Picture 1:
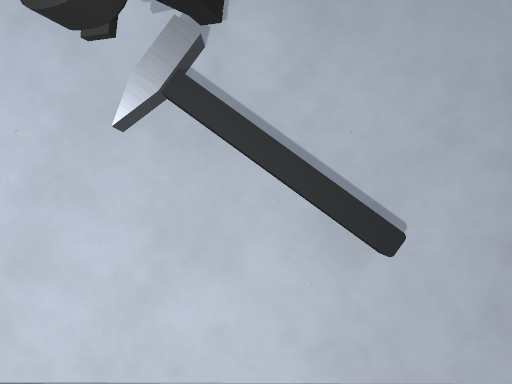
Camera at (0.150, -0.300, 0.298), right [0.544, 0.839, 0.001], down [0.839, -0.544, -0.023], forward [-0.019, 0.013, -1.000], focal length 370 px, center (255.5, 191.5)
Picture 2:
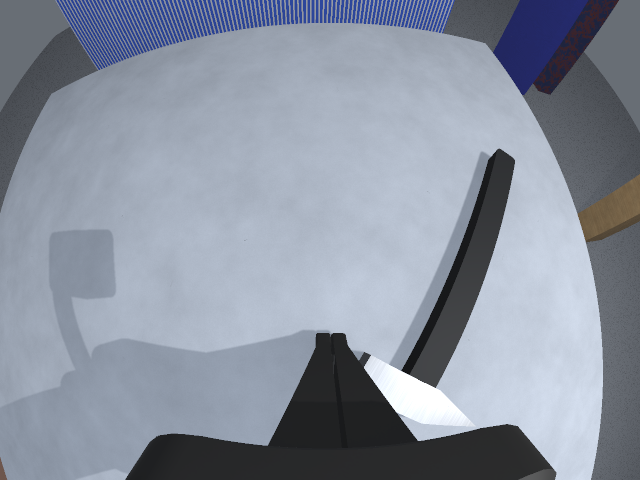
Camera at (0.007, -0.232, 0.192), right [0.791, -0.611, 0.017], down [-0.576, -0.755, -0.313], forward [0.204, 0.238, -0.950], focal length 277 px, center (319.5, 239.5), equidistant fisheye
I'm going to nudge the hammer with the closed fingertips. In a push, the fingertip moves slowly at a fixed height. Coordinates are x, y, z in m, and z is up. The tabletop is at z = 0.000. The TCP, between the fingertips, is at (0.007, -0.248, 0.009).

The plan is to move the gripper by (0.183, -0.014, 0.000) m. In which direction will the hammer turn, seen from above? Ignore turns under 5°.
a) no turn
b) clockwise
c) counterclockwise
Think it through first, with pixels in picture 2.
The push goes from (330, 346) to (503, 210).
In picture 2, it goes mostly right.
The center of mass is at (418, 374).
The push's line passes above the center of mass.
Pushing right, above the center of mass, turns it clockwise.
Answer: b
